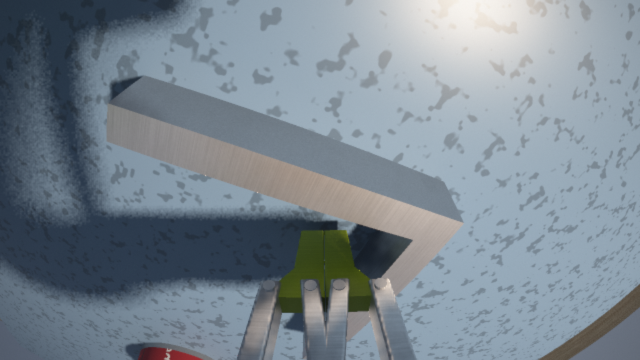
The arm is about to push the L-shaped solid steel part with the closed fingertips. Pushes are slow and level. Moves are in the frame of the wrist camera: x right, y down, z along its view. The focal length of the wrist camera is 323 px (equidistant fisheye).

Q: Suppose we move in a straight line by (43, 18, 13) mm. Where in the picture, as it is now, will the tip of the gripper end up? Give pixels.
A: (409, 267)

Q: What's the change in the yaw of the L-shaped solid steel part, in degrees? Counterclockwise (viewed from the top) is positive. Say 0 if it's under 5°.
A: 0

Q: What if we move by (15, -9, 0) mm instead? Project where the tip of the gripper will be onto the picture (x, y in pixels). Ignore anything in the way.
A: (359, 219)
